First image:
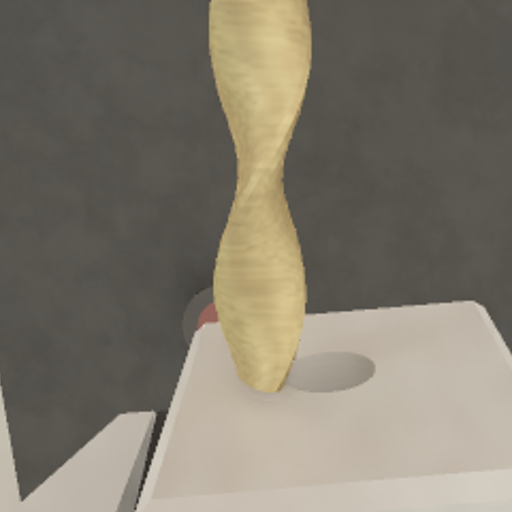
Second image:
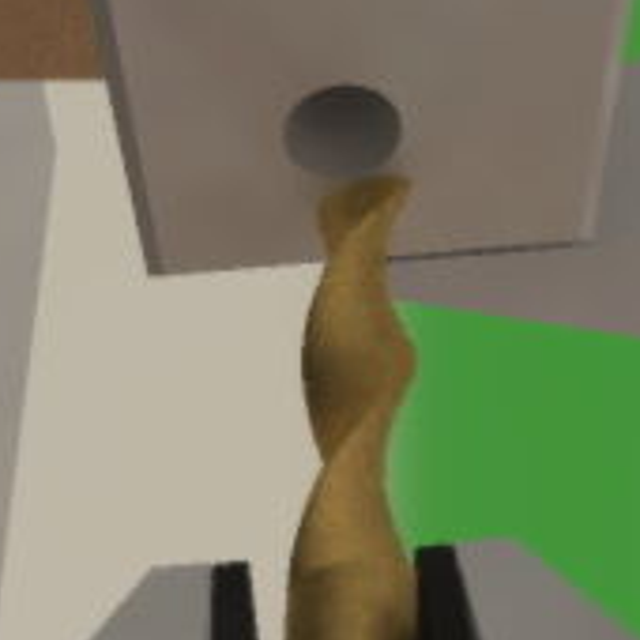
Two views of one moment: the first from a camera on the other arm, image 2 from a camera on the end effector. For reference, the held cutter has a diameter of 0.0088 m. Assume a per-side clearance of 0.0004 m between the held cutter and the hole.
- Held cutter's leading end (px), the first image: (259, 377)
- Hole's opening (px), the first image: (328, 371)
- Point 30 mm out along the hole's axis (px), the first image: (299, 50)
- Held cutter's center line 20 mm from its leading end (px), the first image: (260, 169)
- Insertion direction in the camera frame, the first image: [0.08, 0.89, 0.44]
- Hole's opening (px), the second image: (342, 133)
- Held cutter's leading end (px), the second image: (363, 200)
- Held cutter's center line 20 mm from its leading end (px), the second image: (359, 368)
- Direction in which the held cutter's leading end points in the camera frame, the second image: [0.04, -0.77, 0.63]
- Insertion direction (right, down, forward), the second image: [-0.07, -0.84, 0.54]
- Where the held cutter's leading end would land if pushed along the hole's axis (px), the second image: (362, 195)
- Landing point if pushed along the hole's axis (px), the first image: (260, 383)

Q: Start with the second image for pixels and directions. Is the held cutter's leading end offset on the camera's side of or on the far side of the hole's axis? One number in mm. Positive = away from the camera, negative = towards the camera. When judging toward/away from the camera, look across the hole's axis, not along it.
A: +7.0

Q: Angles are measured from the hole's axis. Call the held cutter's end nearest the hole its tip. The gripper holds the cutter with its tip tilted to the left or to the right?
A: The tip is tilted to the right.

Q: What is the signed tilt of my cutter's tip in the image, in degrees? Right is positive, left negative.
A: 5°

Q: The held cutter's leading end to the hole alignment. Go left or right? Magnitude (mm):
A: 1.1 mm left

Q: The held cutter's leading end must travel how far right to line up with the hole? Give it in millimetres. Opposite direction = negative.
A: -1.1

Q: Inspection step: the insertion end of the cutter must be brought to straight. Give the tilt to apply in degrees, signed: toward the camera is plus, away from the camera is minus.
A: 7°

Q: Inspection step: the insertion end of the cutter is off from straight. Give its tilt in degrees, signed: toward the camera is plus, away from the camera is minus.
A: -7°

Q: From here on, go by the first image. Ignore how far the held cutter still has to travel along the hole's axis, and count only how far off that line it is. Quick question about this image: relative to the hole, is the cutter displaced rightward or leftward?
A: It's displaced leftward.

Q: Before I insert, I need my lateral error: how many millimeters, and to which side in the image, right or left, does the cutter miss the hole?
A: 6.9 mm, left
